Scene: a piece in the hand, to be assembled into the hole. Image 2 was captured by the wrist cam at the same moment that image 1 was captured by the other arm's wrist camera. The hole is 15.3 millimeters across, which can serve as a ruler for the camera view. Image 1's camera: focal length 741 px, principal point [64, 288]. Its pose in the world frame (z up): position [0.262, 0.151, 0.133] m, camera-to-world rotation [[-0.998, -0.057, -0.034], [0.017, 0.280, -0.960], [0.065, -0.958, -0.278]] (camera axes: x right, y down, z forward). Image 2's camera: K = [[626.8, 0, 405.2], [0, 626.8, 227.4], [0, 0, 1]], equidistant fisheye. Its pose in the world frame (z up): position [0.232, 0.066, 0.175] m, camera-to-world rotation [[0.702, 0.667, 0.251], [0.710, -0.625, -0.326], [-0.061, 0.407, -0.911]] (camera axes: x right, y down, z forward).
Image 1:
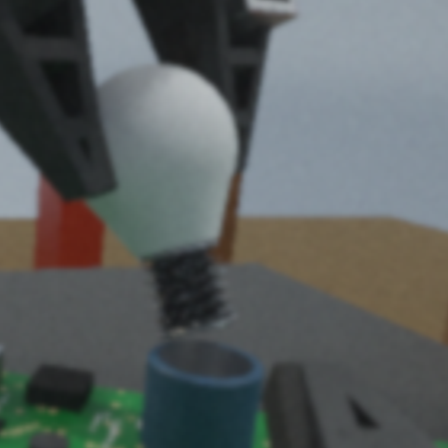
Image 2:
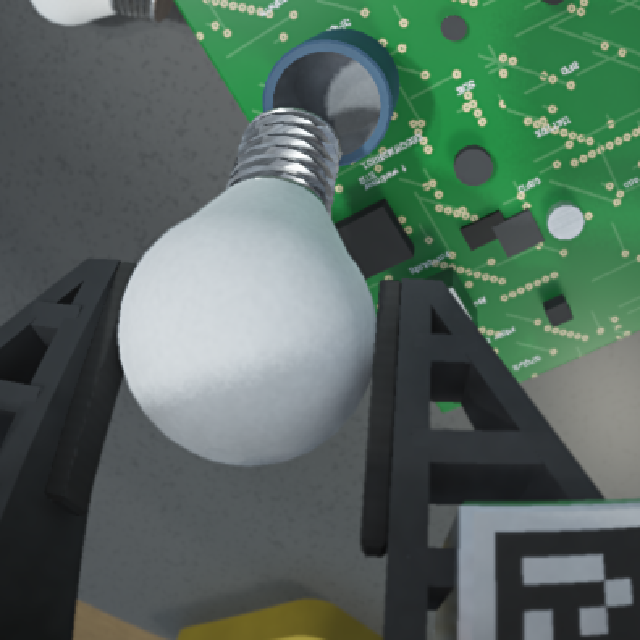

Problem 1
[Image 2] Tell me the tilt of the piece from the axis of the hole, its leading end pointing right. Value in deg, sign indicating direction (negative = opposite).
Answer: -1.0
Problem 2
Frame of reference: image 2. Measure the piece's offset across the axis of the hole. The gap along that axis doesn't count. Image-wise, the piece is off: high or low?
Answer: Low
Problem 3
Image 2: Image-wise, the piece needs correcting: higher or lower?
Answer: Higher
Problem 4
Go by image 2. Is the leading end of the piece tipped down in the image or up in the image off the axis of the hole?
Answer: up
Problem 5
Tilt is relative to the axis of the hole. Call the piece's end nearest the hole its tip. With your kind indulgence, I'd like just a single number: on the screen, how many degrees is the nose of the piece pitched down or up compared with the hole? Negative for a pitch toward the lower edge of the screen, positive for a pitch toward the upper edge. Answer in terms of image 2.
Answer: +24.5°
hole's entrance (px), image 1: [205, 359]
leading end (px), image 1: [197, 329]
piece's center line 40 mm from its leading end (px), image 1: [137, 97]
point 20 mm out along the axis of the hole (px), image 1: [220, 236]
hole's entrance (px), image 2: [325, 105]
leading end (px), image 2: [292, 144]
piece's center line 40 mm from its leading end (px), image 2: [232, 413]
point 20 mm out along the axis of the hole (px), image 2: [292, 146]
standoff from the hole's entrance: 3 mm
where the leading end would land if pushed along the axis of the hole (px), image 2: [297, 138]
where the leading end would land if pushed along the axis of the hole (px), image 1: [195, 345]
